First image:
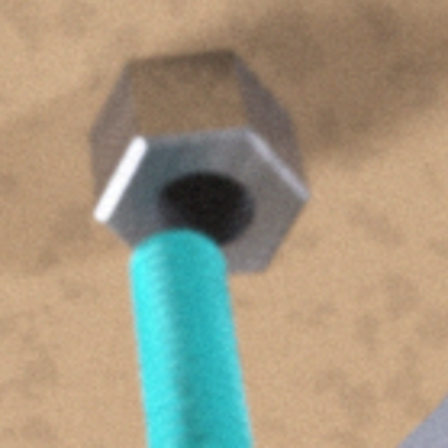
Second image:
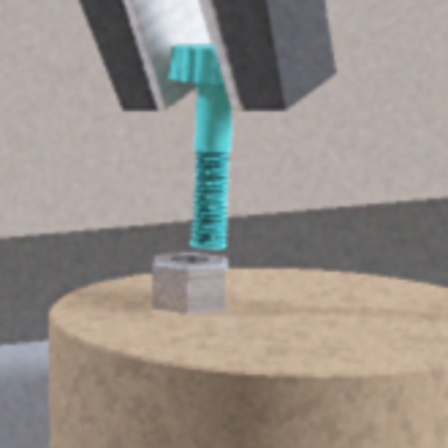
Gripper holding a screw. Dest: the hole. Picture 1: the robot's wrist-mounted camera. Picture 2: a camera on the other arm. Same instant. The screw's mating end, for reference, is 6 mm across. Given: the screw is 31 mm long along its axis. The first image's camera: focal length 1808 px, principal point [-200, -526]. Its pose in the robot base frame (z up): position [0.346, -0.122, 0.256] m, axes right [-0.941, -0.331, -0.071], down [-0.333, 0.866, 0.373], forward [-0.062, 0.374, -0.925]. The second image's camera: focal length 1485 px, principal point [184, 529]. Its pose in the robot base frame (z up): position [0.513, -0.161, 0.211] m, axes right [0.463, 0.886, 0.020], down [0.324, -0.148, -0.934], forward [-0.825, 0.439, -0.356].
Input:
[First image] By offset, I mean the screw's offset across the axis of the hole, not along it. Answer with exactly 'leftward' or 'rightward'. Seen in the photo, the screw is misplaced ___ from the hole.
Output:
leftward
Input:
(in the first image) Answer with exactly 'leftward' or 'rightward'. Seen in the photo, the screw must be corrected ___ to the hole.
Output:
rightward
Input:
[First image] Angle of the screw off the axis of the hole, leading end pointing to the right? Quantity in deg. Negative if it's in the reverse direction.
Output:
1.2
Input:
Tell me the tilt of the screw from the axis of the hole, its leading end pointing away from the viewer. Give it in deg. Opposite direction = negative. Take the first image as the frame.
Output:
0.0
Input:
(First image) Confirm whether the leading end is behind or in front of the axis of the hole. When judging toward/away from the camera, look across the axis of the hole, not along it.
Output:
behind
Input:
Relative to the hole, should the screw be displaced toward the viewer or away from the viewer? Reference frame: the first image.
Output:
Toward the viewer
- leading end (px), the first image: [177, 264]
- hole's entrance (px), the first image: [204, 210]
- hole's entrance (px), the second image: [190, 259]
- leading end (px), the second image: [208, 245]
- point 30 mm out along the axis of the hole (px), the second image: [194, 67]
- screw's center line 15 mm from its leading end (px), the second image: [212, 151]
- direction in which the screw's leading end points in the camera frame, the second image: [-0.04, 0.93, 0.37]
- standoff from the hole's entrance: 2 mm
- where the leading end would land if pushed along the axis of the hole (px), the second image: [207, 258]
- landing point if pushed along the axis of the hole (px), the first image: [173, 238]
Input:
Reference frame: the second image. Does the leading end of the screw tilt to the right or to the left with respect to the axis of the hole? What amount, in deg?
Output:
1.1 degrees left
